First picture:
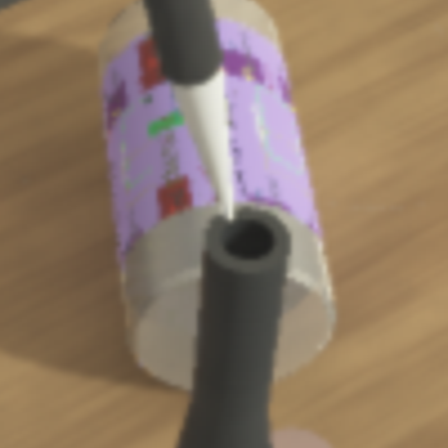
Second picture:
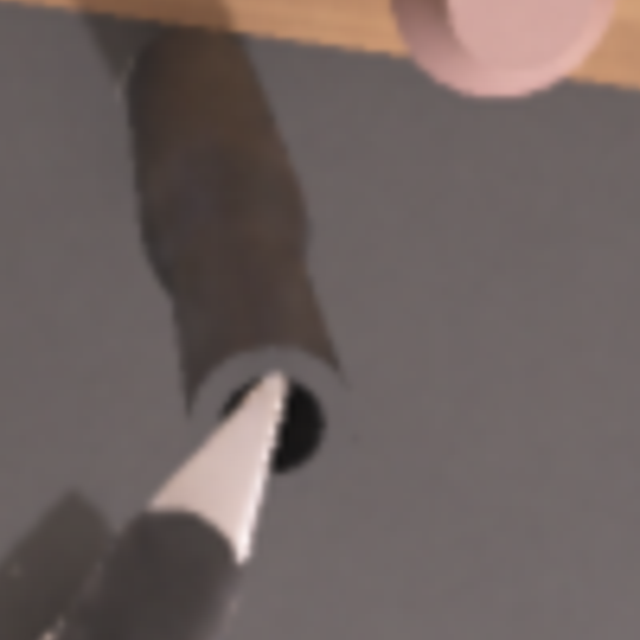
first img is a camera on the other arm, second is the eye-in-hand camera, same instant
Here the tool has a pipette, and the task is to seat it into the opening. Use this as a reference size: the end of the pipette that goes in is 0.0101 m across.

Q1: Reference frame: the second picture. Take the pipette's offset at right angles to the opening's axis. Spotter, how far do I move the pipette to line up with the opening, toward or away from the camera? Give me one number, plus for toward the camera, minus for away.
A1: -5.2 mm
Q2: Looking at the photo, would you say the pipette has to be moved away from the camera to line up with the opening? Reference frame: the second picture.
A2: Yes
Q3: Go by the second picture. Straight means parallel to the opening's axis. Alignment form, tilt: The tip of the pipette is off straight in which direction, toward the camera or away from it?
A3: The tip is off straight by 5° away from the camera.
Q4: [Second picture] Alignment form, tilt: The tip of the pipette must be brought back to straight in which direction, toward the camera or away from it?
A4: The tip must be brought back 5° toward the camera.
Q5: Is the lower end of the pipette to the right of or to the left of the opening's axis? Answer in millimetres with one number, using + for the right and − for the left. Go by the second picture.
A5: 1.3
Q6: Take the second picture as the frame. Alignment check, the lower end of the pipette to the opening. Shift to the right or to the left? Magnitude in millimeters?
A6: Left, 1.3 mm
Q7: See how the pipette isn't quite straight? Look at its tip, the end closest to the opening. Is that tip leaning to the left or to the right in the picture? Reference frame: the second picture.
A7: Right
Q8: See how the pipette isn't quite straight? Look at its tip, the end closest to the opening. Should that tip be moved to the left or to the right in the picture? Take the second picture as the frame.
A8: Left
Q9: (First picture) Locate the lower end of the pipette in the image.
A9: (228, 215)
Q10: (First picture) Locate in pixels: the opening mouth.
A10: (247, 239)
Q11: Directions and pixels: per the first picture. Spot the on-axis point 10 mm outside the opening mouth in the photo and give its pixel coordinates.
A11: (251, 203)
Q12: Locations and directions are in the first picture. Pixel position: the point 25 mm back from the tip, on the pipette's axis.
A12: (211, 141)
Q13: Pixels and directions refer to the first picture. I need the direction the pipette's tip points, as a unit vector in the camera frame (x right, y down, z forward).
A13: [0.21, 0.47, 0.86]
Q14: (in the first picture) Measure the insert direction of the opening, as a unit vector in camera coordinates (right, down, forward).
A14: [0.01, 0.61, 0.79]
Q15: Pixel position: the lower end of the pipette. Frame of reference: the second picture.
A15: (275, 383)
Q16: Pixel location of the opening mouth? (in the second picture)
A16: (272, 426)
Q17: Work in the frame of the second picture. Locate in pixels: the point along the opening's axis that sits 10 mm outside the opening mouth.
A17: (280, 462)
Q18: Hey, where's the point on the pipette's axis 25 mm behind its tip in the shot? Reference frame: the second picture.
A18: (229, 469)
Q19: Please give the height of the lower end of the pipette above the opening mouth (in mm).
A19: 2.3 mm
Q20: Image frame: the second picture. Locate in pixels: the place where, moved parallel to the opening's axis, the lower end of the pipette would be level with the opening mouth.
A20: (273, 375)
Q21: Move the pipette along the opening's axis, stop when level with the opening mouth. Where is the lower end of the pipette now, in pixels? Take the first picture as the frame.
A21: (228, 223)
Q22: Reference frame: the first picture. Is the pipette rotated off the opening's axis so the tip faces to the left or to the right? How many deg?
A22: Right, 10 degrees
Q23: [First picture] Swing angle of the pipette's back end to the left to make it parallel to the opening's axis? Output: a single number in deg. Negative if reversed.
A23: -10
